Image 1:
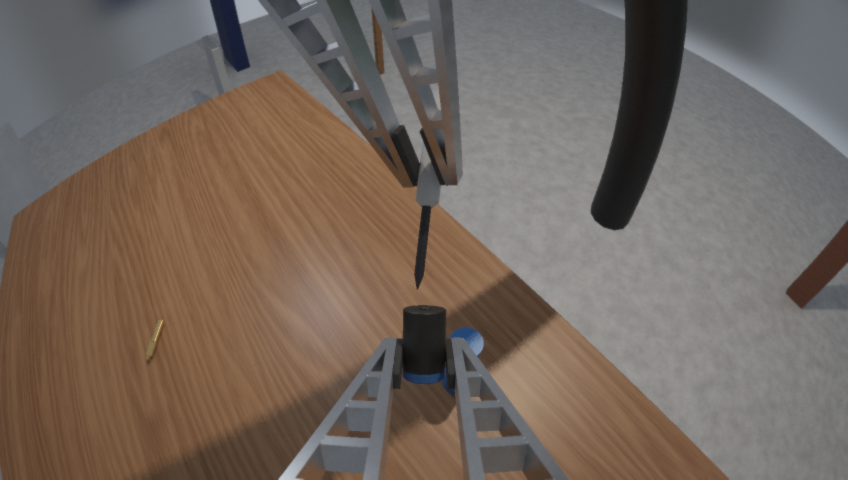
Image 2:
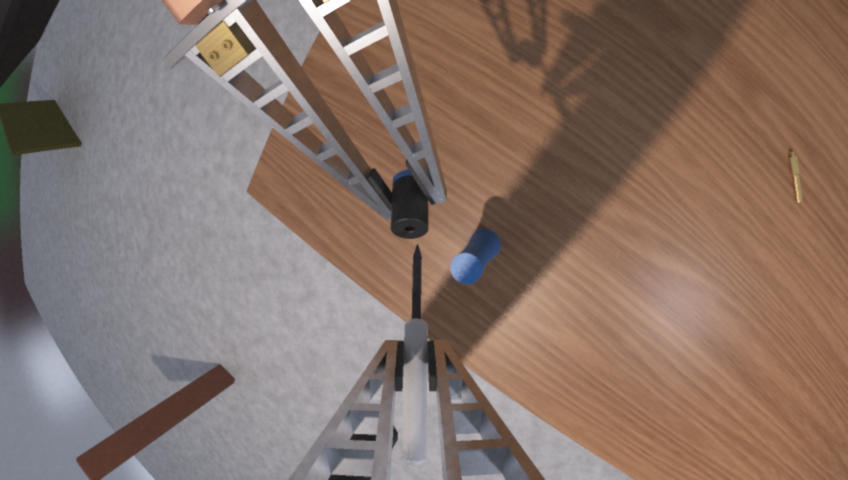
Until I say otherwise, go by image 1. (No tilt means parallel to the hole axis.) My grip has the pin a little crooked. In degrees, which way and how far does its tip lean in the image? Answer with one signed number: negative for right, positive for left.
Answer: 5°

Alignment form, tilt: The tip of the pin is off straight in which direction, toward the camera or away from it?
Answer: The tip is off straight by 8° toward the camera.

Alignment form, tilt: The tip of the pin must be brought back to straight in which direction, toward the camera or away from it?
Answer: The tip must be brought back 8° away from the camera.

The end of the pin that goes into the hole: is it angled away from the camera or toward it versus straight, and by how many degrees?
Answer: Toward the camera, 8°

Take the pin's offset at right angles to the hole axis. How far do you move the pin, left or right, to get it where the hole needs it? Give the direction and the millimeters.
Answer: 3 mm right

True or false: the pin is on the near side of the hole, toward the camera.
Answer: False

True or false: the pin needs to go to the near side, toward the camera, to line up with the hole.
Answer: True
